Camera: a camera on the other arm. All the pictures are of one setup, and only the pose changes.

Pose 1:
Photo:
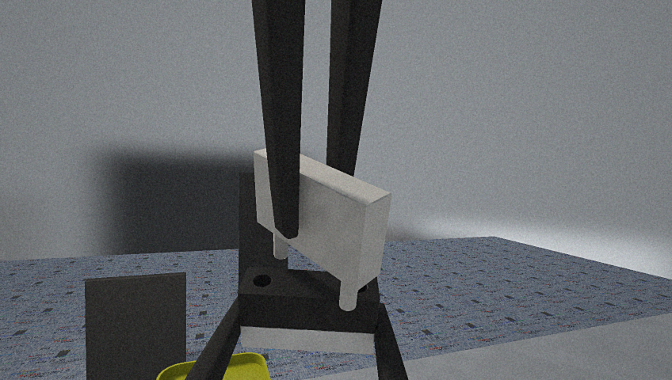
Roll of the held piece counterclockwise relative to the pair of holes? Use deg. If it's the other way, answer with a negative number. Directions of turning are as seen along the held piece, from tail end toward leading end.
-43

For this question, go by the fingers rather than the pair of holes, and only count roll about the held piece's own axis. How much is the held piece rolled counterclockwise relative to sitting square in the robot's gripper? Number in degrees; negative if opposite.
12

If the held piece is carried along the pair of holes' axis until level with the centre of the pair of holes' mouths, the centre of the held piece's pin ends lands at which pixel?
(311, 283)

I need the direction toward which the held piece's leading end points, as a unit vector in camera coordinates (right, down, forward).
[-0.06, 0.89, 0.45]

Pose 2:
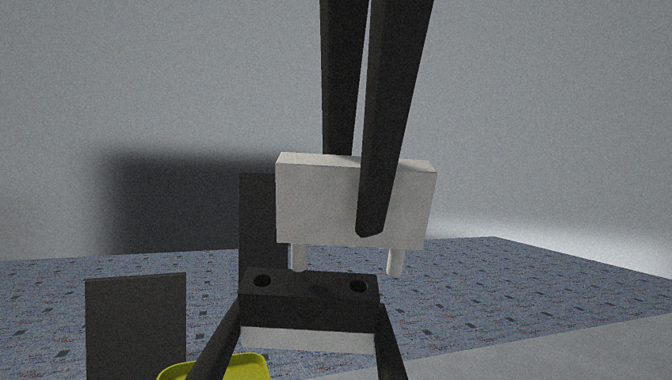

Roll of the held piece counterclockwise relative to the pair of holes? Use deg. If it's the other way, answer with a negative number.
1

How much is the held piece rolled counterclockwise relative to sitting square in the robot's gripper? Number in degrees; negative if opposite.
-29

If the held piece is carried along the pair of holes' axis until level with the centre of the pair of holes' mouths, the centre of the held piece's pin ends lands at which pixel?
(345, 279)

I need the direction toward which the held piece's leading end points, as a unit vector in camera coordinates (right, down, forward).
[-0.06, 0.91, 0.42]

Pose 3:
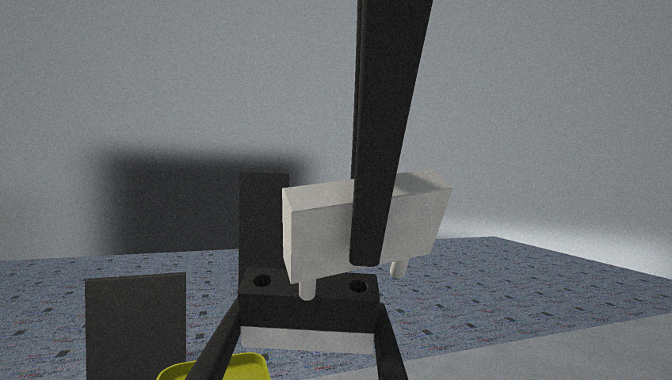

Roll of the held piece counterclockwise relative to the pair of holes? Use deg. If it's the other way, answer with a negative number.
21

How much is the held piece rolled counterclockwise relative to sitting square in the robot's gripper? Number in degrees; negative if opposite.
21

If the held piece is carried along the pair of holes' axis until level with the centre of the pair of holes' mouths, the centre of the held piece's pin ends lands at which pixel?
(353, 286)

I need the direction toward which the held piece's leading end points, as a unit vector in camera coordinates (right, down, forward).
[-0.08, 0.81, 0.58]

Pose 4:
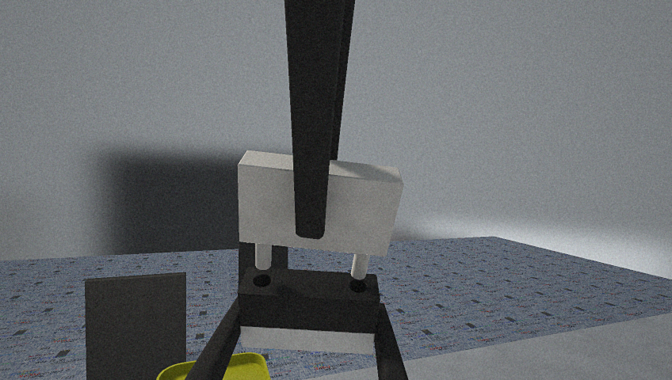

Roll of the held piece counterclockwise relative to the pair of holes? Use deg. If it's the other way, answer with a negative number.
1

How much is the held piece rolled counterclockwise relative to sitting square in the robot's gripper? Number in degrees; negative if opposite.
8

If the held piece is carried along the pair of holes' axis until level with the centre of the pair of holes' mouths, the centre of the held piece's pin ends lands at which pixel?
(310, 277)

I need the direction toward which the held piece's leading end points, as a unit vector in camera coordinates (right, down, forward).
[-0.12, 0.87, 0.48]

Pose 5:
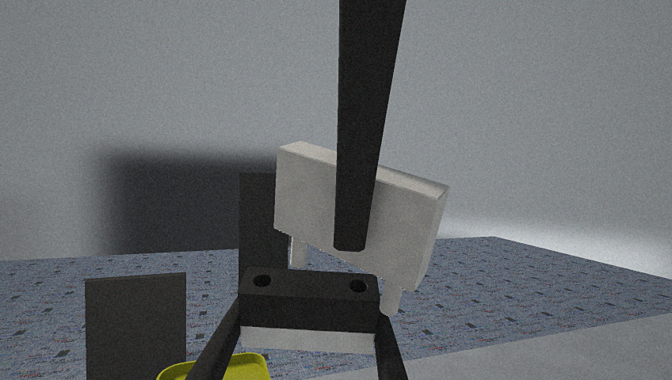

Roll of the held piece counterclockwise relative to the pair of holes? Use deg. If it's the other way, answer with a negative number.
-31

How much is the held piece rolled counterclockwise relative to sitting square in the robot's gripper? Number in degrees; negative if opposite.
-31

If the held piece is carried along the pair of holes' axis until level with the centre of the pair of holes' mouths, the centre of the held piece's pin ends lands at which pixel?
(338, 303)

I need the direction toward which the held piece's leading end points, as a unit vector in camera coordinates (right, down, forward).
[-0.11, 0.91, 0.41]

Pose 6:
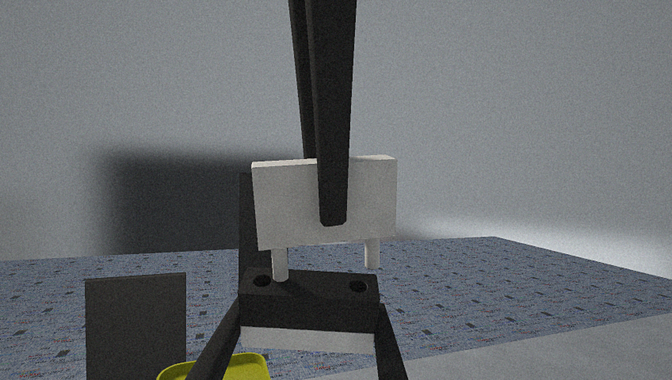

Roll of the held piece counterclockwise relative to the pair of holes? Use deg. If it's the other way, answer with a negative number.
14

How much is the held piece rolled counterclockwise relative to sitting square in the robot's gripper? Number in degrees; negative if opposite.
-5

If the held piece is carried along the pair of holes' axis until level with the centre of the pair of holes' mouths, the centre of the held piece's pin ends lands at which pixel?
(327, 275)

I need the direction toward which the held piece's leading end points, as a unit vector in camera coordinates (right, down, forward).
[0.02, 0.97, 0.25]
